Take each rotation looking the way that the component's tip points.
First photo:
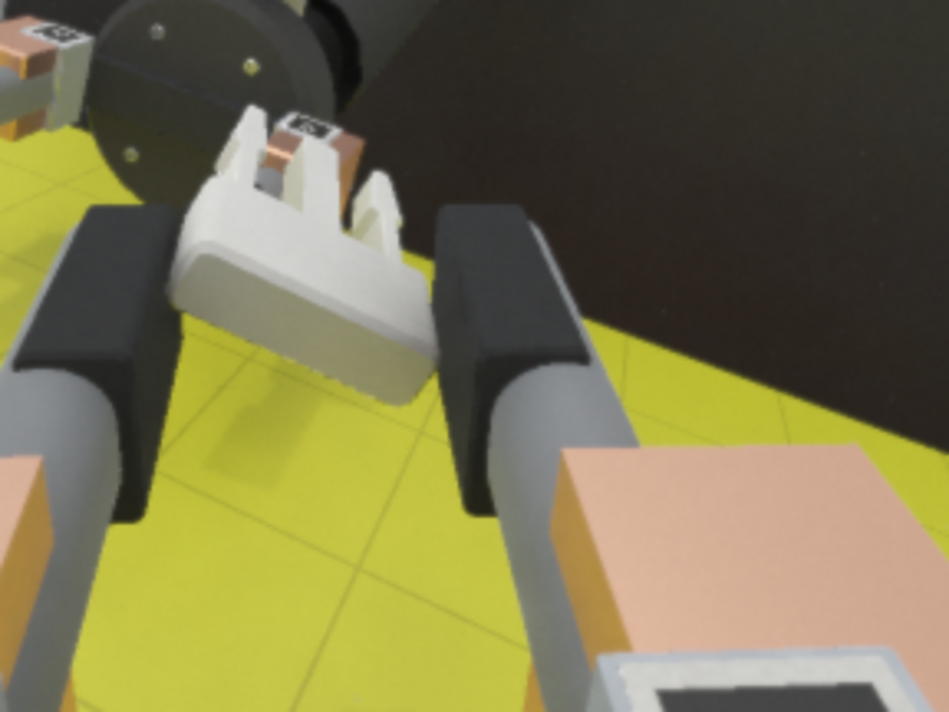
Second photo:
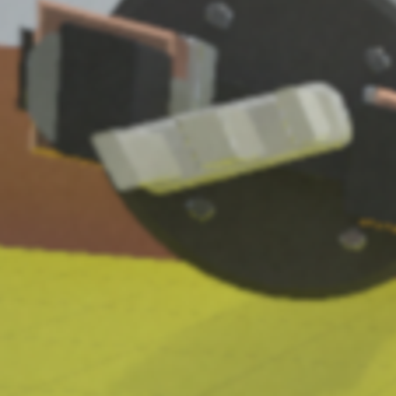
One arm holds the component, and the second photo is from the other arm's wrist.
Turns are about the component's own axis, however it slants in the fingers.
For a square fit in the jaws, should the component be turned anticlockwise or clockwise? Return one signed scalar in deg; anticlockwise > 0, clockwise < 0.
29
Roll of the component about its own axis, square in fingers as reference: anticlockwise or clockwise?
clockwise
